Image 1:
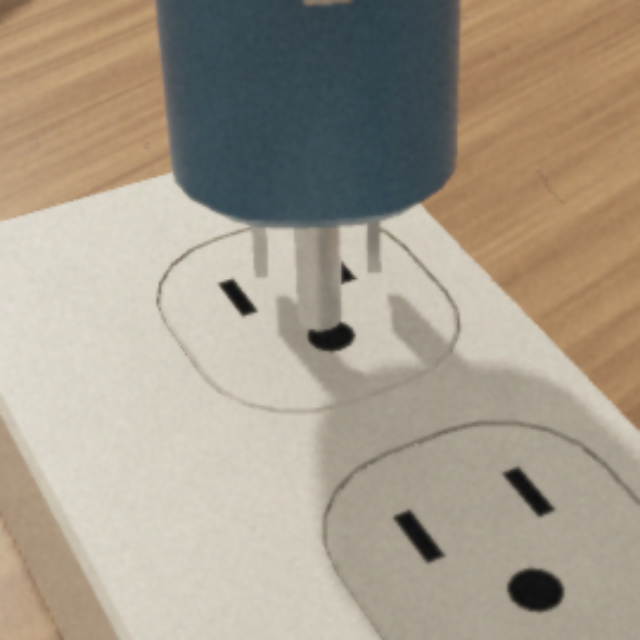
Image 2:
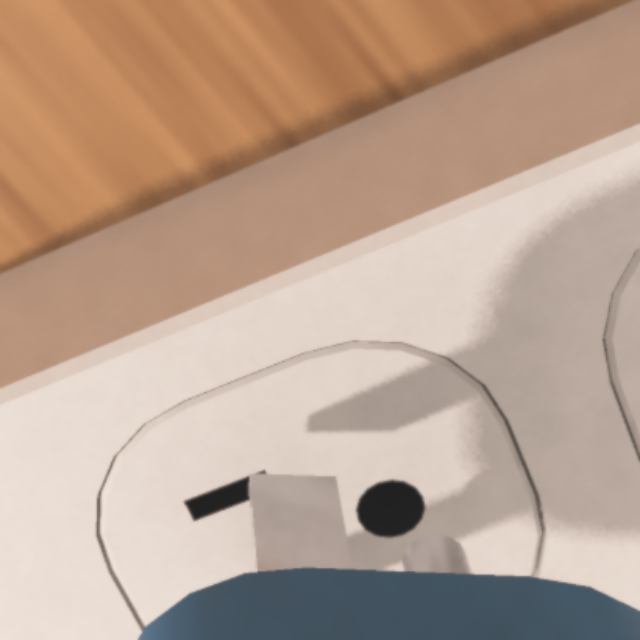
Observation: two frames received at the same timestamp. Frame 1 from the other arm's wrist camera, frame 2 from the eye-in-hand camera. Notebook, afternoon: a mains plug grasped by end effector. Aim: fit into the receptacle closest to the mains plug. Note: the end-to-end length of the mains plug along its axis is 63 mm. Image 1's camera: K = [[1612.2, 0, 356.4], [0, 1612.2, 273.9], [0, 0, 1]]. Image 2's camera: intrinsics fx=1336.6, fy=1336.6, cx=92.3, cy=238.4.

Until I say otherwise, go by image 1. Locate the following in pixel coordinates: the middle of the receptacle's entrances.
[307, 306]
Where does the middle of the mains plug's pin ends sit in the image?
[318, 288]
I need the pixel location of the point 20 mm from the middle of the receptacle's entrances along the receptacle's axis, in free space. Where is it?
[305, 160]
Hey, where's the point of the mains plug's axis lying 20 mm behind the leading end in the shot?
[313, 134]
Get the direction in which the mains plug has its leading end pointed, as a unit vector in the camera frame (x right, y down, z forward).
[0.02, 0.81, 0.59]
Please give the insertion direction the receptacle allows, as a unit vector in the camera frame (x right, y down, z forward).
[-0.01, 0.78, 0.62]
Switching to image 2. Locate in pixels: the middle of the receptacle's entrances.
[320, 535]
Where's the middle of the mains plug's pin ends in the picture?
[355, 553]
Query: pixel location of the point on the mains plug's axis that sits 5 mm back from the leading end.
[362, 596]
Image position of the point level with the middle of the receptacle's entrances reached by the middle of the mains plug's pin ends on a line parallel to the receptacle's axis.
[346, 522]
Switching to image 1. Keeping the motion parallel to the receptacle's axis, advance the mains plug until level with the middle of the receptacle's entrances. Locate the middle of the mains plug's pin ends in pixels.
[318, 316]
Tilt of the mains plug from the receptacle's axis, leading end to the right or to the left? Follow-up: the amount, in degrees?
right, 1 degree
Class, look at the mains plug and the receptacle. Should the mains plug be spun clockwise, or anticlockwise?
anticlockwise
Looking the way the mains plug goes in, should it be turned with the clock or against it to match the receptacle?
Against it
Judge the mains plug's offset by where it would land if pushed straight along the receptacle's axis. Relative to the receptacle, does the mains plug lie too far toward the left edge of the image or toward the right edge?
It lies too far toward the right edge.
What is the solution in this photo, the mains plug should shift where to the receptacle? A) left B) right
A
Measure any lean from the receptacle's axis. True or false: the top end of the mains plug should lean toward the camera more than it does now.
True
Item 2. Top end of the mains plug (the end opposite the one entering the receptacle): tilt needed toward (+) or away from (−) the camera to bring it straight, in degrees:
2°
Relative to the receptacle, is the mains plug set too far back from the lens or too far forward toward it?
Too far forward toward the lens, 1.9 mm.
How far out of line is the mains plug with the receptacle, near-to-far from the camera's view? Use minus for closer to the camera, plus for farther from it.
-1.9 mm
